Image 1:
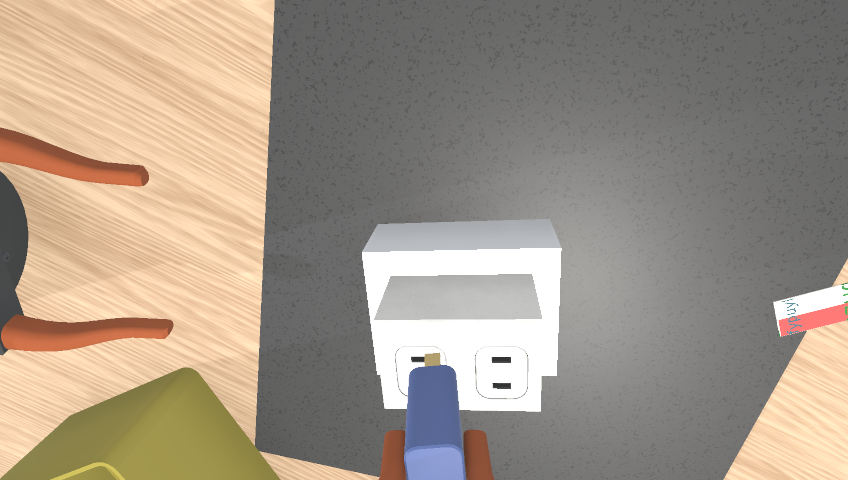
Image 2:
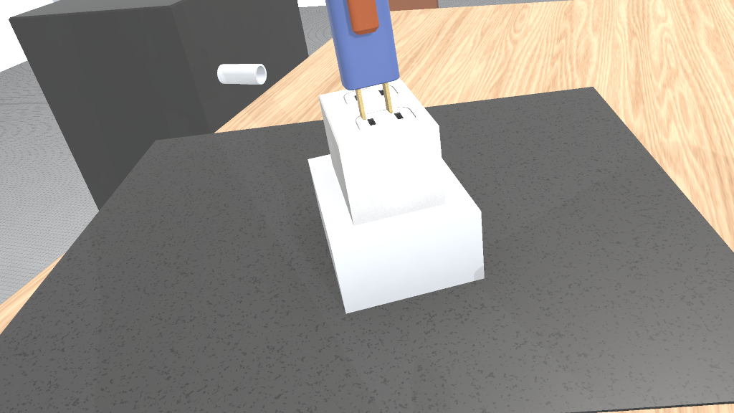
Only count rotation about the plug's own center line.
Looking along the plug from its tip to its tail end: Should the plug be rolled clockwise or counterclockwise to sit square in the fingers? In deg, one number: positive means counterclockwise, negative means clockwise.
5
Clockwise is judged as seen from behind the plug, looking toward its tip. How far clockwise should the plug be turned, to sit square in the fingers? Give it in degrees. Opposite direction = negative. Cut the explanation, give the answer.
5
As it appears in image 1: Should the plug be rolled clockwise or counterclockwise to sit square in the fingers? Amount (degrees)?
5 degrees clockwise
